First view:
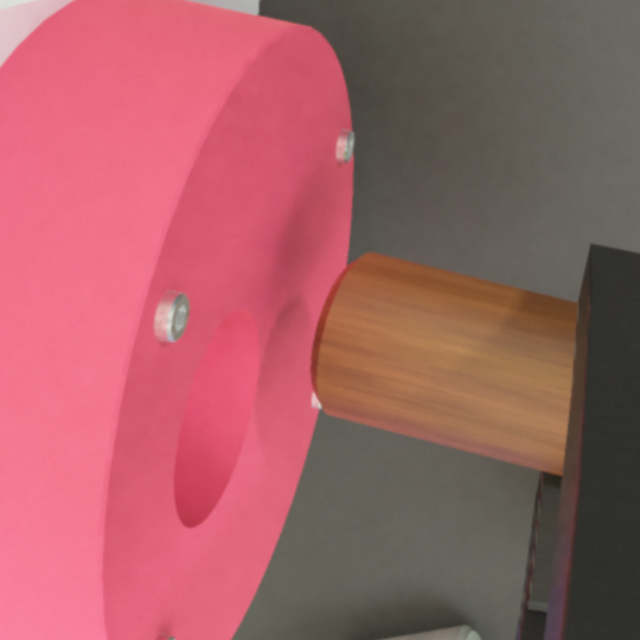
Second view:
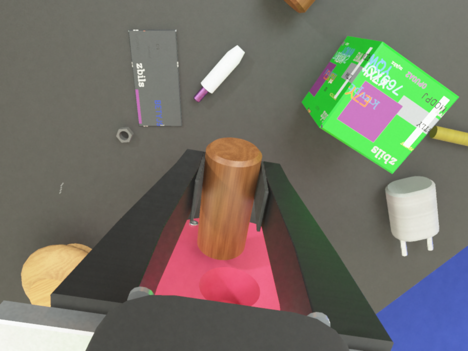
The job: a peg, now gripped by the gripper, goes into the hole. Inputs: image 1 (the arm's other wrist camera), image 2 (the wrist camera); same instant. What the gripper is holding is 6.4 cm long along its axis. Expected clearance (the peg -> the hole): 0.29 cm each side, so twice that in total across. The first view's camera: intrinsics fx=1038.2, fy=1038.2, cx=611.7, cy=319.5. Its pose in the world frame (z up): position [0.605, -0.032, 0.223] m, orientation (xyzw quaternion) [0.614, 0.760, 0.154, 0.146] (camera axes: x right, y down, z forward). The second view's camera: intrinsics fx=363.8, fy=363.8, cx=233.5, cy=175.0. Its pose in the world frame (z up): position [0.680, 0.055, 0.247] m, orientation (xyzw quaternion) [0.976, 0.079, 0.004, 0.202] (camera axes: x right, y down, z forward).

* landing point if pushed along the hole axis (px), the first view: (268, 316)
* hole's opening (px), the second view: (229, 286)
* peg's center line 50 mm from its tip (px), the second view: (231, 172)
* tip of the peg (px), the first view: (342, 331)
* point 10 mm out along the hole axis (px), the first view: (285, 429)
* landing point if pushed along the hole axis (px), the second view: (217, 262)
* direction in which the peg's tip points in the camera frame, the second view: [-0.13, 0.84, 0.53]
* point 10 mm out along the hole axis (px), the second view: (232, 272)
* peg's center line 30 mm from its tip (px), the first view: (514, 374)
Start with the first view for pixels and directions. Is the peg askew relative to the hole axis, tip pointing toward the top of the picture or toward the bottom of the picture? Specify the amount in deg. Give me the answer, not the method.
up, 3°
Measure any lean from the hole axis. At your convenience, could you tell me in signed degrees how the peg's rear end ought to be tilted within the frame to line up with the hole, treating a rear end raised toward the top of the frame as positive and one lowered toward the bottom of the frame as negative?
+3°
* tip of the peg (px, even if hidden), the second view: (220, 244)
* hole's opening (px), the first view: (220, 416)
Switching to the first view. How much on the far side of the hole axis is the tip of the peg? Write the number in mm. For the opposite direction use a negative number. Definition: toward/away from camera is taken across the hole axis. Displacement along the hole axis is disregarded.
13
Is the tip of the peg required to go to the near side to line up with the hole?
yes
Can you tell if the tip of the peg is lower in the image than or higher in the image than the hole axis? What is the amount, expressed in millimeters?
higher, 17 mm
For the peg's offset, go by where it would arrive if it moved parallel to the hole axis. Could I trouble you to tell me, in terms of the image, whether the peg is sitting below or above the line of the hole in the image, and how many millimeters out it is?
Above, 17 mm
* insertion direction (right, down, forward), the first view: [-0.98, -0.20, -0.05]
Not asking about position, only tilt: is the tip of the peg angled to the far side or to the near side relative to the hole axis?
far side
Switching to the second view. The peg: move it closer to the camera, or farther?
Closer
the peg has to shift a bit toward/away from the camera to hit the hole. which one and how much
toward, 20 mm
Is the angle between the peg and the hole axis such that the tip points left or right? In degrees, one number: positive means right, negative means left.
1
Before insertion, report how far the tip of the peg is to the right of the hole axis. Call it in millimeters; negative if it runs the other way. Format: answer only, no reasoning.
-9
